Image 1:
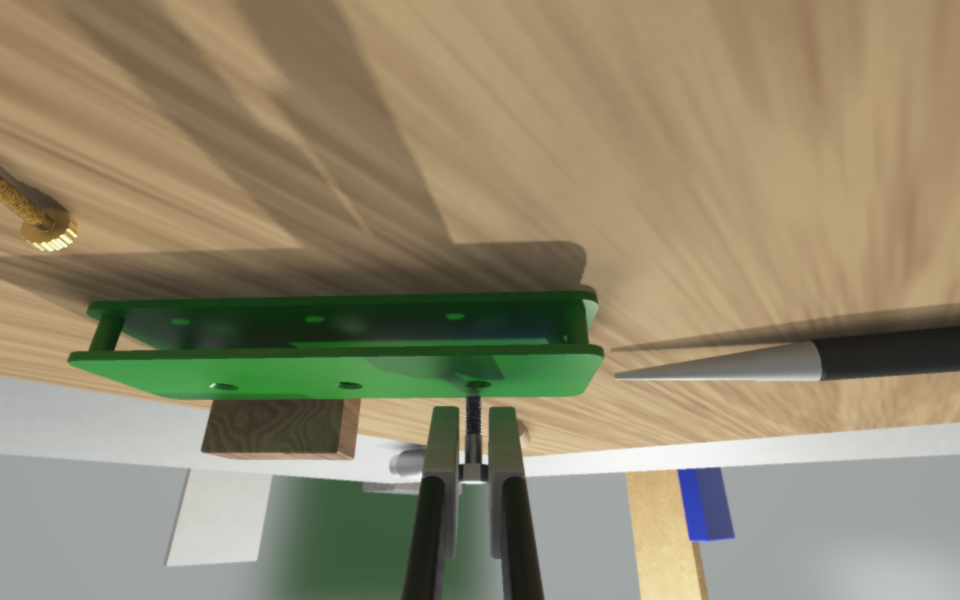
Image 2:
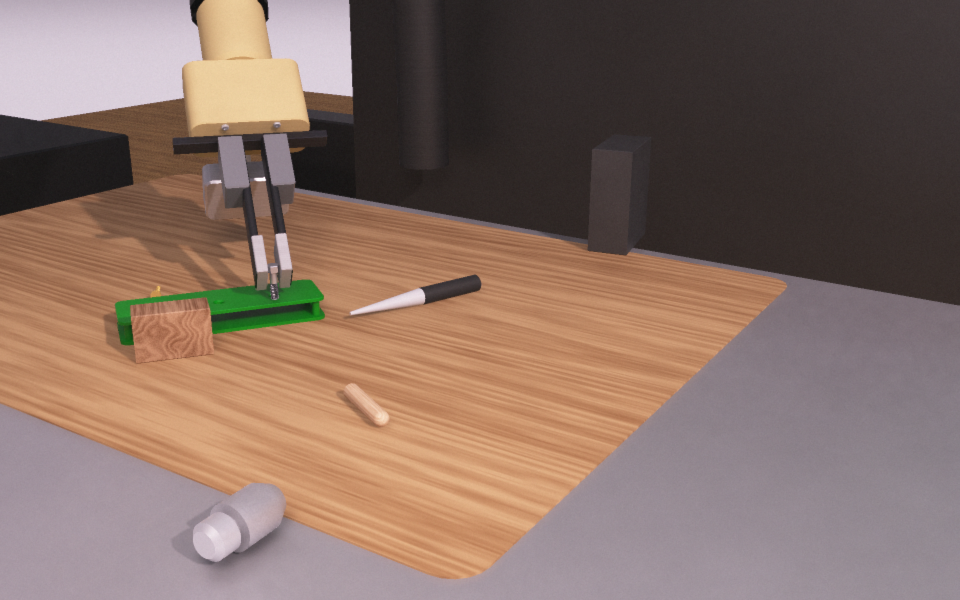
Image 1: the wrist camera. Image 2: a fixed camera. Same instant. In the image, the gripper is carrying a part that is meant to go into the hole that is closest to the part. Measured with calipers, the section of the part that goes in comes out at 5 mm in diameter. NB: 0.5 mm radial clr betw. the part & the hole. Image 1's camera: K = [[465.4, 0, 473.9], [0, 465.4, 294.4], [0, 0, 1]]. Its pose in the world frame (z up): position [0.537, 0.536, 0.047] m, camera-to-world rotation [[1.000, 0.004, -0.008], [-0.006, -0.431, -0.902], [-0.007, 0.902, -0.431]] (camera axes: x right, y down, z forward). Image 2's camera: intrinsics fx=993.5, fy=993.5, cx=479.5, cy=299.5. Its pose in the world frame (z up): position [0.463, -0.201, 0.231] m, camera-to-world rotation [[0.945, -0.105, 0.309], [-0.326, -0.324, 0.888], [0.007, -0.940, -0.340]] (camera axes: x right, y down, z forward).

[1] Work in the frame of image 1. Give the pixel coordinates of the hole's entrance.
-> (477, 384)
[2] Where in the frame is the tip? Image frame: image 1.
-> (473, 396)
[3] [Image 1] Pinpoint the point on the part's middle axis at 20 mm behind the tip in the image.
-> (473, 471)
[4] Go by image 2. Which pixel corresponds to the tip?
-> (274, 298)
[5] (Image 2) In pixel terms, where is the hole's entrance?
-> (274, 295)
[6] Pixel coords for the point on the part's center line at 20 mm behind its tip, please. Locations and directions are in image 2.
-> (272, 268)
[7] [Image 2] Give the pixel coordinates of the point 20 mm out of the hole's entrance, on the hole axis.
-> (272, 265)
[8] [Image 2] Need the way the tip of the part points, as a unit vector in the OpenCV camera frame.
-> [-0.01, 0.94, 0.34]
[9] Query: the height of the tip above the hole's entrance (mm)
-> 1 mm
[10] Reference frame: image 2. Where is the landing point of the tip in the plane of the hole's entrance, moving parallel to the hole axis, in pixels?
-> (275, 300)
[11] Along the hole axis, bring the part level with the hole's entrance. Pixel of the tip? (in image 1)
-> (473, 392)
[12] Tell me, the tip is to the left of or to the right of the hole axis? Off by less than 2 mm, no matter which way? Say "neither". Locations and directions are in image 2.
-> neither
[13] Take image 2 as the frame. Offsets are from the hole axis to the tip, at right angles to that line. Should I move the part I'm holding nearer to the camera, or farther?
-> I should move it farther.
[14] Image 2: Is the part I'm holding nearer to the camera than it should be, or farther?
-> It's nearer than it should be.
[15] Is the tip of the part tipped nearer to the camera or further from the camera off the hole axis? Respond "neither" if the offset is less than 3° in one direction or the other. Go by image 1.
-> neither
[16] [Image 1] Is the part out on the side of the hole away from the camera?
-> Yes
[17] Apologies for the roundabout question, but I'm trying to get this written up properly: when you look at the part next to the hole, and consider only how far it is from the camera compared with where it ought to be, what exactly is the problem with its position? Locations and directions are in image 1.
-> It's too far from the camera
